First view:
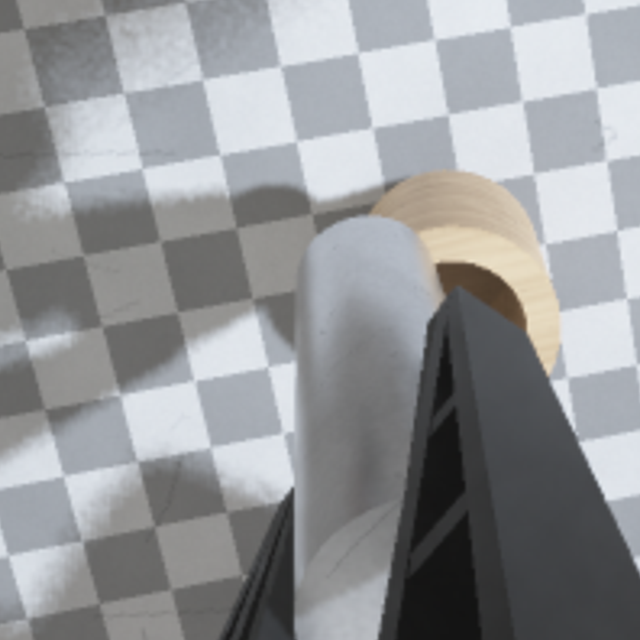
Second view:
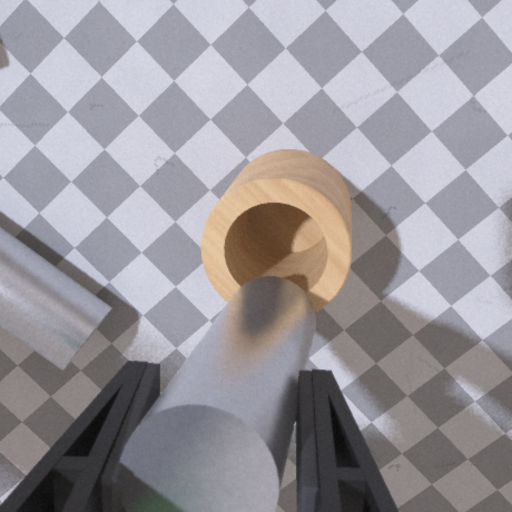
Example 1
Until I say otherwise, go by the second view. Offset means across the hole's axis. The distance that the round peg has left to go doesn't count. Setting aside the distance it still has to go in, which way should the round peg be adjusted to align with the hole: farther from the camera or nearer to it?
Nearer
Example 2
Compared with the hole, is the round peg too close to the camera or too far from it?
Too far
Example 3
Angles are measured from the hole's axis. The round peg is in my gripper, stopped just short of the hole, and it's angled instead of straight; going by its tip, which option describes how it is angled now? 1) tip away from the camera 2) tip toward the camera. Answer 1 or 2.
1
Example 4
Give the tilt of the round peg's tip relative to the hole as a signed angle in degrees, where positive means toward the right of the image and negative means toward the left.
+3°
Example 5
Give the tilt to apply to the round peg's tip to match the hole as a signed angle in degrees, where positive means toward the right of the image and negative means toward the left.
-3°
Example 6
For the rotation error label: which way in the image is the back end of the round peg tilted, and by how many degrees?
Left, 3°
